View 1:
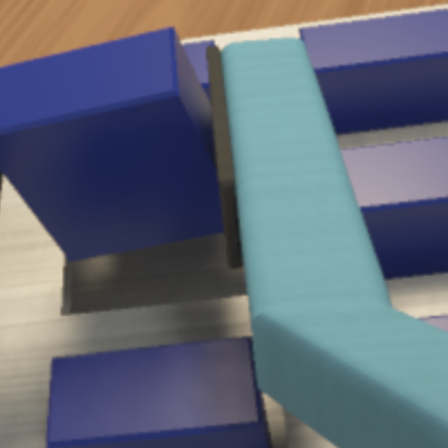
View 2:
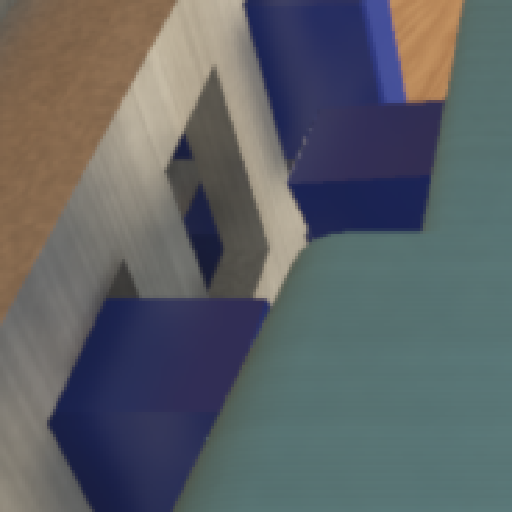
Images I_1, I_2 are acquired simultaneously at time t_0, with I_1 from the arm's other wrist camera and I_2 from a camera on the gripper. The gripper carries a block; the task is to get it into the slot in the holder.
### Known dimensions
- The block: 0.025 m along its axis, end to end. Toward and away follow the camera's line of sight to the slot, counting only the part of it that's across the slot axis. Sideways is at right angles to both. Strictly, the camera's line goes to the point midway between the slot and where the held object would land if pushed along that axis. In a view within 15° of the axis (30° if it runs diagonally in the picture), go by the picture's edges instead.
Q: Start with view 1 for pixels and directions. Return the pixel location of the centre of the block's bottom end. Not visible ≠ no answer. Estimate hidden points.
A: (155, 212)
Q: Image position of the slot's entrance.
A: (160, 255)
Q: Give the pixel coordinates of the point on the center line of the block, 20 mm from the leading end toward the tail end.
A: (93, 108)
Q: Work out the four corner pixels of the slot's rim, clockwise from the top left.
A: (65, 222), (252, 199), (266, 293), (60, 316)
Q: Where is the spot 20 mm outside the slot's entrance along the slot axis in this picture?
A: (130, 145)
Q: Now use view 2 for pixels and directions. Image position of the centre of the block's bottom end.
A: (337, 229)
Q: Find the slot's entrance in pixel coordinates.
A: (223, 214)
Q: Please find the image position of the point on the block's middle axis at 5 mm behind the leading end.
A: (394, 226)
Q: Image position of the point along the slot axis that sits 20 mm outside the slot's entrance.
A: (463, 211)
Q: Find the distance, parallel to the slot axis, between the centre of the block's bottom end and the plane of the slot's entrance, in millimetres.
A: 9.6 mm
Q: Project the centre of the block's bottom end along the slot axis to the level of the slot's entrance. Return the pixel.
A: (222, 230)
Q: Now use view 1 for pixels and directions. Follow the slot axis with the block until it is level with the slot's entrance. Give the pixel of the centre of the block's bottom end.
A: (168, 262)
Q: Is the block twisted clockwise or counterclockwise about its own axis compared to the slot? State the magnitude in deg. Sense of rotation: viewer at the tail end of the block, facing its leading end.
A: clockwise, 1°
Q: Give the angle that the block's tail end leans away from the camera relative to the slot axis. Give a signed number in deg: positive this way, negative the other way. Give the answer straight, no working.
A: -3
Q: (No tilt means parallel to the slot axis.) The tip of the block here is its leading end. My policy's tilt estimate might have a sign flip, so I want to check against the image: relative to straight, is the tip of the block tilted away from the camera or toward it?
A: The tip is tilted away from the camera.
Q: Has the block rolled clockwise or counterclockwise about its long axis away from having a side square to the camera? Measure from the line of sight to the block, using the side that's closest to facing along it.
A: clockwise
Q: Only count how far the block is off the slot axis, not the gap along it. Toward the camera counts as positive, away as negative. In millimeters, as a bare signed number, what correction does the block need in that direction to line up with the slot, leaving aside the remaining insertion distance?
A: -1.0
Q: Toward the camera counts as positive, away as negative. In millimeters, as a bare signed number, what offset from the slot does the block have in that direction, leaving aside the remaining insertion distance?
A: 1.0
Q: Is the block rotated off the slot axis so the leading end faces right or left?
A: right
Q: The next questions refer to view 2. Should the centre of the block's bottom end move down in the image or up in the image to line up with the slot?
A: up
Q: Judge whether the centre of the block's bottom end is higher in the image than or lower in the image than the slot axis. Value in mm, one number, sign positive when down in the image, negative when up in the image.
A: 1.3
